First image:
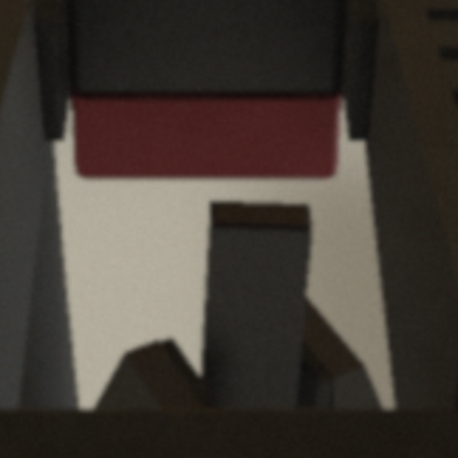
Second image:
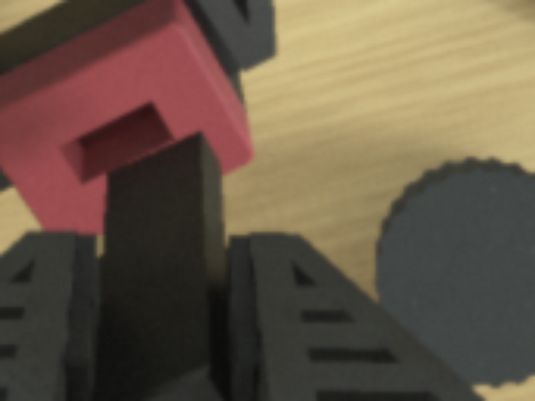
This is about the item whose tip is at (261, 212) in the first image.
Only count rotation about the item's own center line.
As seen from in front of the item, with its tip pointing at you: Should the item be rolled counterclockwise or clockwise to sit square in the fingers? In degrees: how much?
counterclockwise, 29°
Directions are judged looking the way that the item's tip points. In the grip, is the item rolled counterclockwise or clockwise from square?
counterclockwise
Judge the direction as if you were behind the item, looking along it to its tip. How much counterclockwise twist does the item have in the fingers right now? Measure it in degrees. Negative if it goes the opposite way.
29
